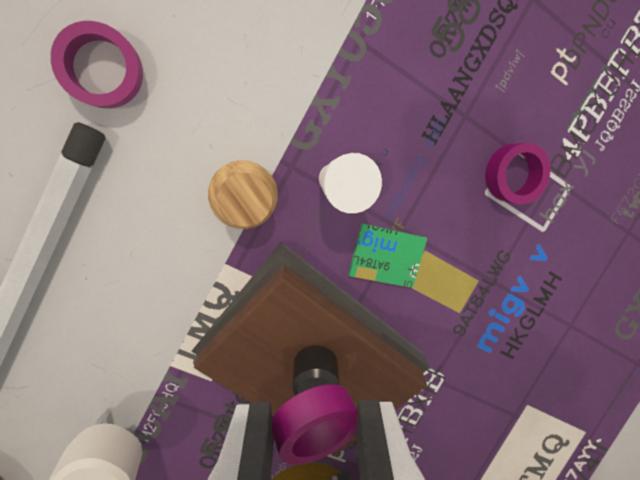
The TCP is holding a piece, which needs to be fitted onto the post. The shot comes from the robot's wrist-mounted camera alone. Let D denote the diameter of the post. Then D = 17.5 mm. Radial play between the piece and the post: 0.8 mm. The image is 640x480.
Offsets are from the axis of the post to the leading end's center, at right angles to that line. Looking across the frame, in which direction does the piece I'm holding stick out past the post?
To the left.
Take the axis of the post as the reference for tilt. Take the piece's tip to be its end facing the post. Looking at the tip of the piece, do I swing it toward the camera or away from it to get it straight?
Away
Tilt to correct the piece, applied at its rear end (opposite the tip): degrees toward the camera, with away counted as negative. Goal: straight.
14°
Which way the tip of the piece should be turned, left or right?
It should be turned to the right.
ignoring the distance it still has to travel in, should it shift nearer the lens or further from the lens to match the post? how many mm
further from the lens, 7.9 mm
